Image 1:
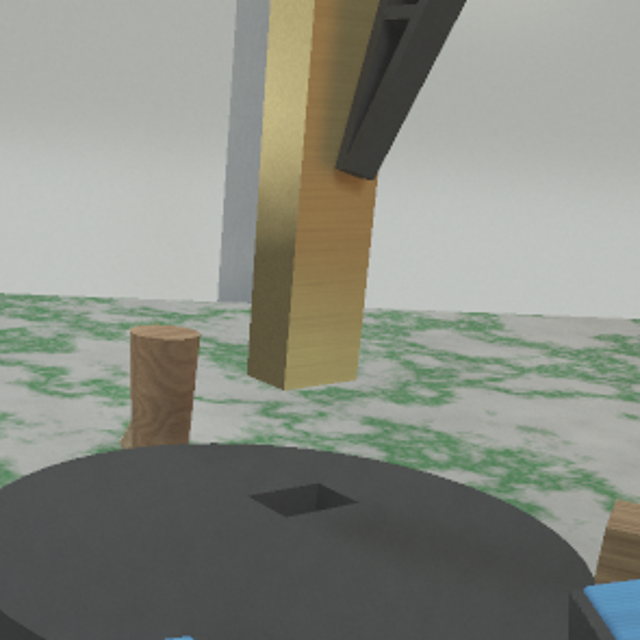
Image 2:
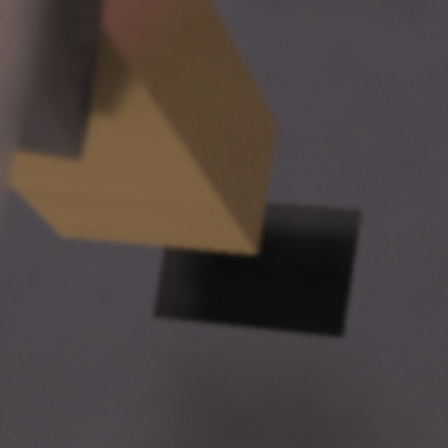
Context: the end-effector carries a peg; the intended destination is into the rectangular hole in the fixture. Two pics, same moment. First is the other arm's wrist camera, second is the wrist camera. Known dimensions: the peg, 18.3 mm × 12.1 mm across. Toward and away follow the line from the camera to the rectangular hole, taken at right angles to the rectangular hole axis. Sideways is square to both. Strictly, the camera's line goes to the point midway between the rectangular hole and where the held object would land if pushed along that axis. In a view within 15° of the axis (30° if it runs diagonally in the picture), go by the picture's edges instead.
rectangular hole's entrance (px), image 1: [303, 499]
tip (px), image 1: [301, 377]
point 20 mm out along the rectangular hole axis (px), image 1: [312, 407]
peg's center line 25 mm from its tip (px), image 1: [312, 249]
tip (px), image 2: [168, 181]
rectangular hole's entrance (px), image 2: [256, 264]
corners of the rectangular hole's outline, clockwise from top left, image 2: [173, 193], [362, 210], [343, 338], [152, 317]
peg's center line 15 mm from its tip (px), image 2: [127, 126]
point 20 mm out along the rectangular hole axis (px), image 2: [222, 205]
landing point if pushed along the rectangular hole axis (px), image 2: [219, 262]
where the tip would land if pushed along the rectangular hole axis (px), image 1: [289, 502]
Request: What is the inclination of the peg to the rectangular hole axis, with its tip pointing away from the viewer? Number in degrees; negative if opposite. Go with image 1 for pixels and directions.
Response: 1
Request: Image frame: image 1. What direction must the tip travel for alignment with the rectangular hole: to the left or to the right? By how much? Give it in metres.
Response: 0.0028 m right
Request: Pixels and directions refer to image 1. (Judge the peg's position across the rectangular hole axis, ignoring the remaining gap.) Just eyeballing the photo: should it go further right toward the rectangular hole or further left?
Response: It should go further right.
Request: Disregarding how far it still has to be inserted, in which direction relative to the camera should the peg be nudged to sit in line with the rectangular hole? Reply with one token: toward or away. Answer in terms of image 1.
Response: away
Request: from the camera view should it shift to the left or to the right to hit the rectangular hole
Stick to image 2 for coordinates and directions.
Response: to the right
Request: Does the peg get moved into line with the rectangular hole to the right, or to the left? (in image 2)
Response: right
